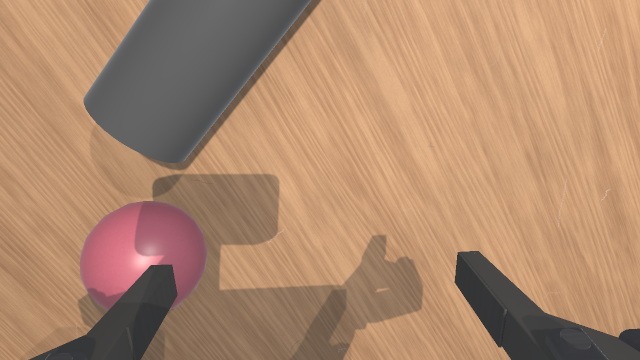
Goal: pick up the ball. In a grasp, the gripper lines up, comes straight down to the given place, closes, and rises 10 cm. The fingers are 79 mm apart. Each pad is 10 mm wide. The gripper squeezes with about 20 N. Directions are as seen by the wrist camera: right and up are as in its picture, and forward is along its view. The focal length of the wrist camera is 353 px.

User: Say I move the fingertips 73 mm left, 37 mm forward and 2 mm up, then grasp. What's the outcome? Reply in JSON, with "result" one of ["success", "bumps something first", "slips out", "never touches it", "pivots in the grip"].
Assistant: {"result": "success"}

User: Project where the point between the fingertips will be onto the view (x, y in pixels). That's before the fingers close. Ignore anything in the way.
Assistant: (128, 243)

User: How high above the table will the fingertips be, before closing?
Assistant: 27 mm

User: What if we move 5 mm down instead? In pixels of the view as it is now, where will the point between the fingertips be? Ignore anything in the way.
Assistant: (317, 292)

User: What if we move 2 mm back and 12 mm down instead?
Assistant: (316, 320)

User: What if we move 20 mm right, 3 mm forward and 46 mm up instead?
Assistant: (385, 112)

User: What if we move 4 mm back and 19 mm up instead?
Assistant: (316, 206)

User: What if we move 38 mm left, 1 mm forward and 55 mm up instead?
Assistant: (182, 79)
